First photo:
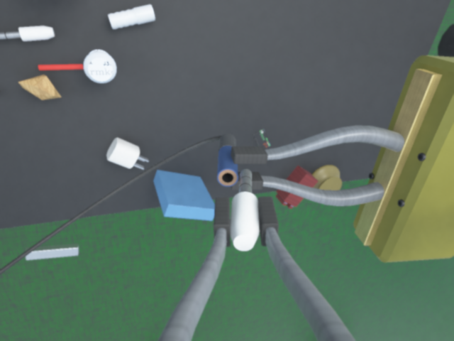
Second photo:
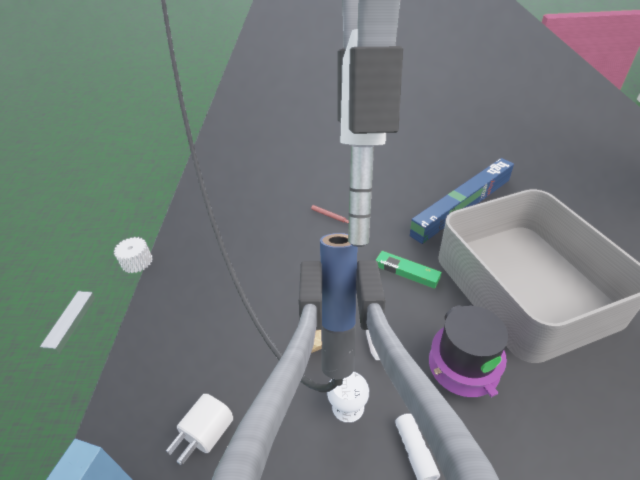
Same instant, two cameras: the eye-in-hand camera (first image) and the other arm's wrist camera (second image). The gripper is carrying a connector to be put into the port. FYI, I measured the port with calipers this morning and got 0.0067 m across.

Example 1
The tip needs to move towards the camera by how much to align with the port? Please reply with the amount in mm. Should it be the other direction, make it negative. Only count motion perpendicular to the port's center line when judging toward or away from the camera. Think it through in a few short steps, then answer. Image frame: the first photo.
The first photo: tip at [245, 173], port at [227, 177]
The second photo: tip at [358, 244], port at [338, 240]
Let g be the gap along the axis, d the offset away from the first photo's camera, and s the offset to the right in the first photo
s ≈ 10.5 mm
In the first photo it looks -2.5 mm out along the axis: 0.51 g + 0.86 d - 0.05 s = -2.5
In the second photo it looks -1.2 mm out along the axis: 0.92 g - 0.08 d - 0.38 s = -1.2
Solving: g = 2.7 mm, d = -3.9 mm
Final answer: -3.9
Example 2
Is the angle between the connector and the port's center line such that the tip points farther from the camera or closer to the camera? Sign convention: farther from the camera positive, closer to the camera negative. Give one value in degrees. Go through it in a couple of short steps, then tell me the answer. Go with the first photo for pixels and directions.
If it were straight, the connector would be seen about 30° from end-on
It's seen about 28° from end-on
Its tail end leans 30 - 28 = 2° closer to the camera, so its tip points farther from the camera
Final answer: 2
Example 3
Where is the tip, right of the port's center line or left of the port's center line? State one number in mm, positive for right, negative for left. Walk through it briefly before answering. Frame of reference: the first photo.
Tip at [245, 173], port at [227, 177]
Gap along the axis ≈ 2.6 mm
Pushed straight in, it lands at [245, 170]
Its miss has a component of 18.3 px right
Scale that way ≈ 1.75 px/mm
Offset = 18.3 / 1.75 = 10.5 mm
Final answer: 10.5
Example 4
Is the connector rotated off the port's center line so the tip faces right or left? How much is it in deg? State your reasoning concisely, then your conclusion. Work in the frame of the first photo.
Tip at [245, 173]
50 mm back along its center line: [244, 229]
If it were straight, that would be at [252, 232]
The difference has a component of 8.2 px left
At about 2.39 px/mm, that's 8.2 / 2.39 = 3.4 mm
Its tail end leans asin(3.4 / 50) = 4° that way, so its tip points right
Final answer: 4° right
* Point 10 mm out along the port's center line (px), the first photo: [227, 187]
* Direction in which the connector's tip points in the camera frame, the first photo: [0.07, -0.46, 0.88]
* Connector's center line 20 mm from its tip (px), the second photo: [361, 178]
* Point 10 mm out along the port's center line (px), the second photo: [338, 210]
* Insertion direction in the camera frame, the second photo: [0.01, 0.92, 0.38]
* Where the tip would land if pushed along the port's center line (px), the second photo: [358, 252]
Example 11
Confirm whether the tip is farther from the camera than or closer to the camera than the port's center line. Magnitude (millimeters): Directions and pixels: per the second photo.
9.4 mm closer
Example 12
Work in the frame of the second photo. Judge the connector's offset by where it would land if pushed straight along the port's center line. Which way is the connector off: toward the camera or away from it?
Toward the camera, 9.4 mm.
